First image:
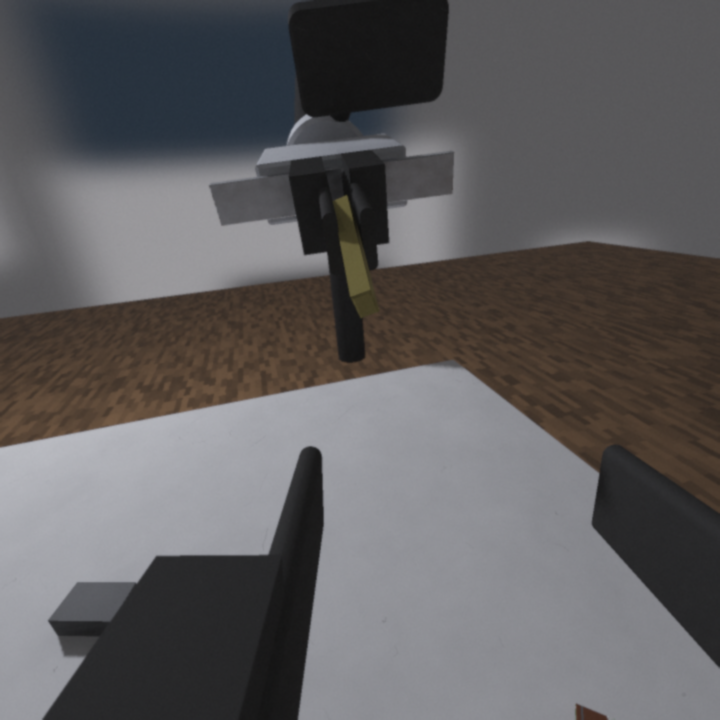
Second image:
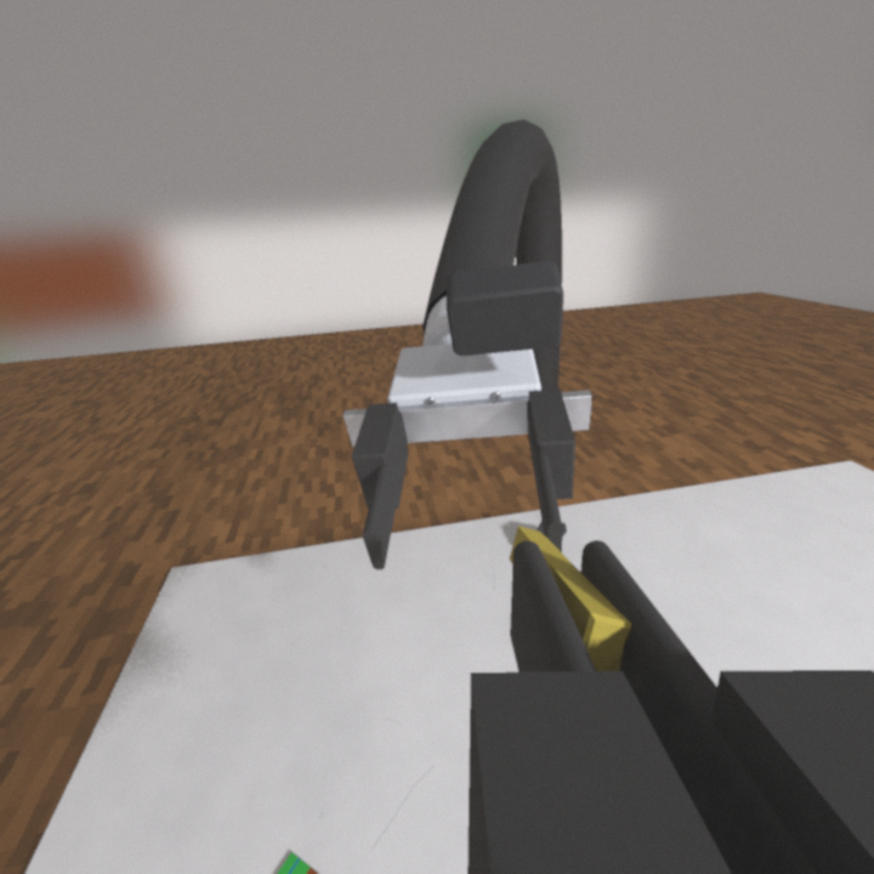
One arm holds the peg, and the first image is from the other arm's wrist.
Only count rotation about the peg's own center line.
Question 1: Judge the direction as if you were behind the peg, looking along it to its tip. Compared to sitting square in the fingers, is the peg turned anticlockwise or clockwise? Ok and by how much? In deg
Clockwise, 15.3°

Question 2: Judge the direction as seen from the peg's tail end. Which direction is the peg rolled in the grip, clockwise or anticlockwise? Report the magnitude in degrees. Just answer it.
Clockwise, 15.3°
